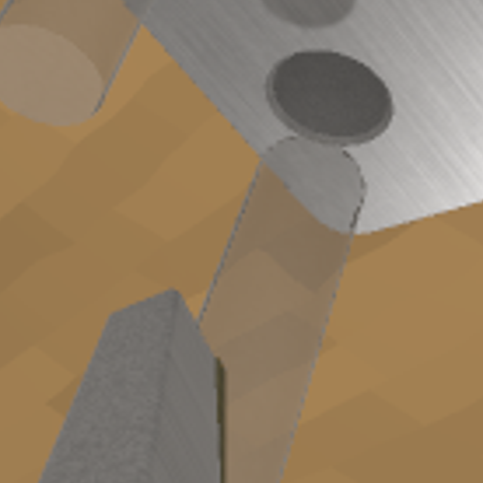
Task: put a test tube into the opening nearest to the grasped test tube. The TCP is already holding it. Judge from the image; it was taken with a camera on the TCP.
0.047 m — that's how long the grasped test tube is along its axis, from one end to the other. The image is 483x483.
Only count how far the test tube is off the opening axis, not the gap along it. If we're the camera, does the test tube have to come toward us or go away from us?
toward us
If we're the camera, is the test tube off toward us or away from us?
away from us
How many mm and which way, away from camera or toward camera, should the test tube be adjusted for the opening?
0.9 mm toward the camera.
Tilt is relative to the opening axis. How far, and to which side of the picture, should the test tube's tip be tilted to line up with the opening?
2° to the left
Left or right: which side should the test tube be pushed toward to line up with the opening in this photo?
left
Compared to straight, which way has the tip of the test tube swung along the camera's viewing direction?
Away from the camera
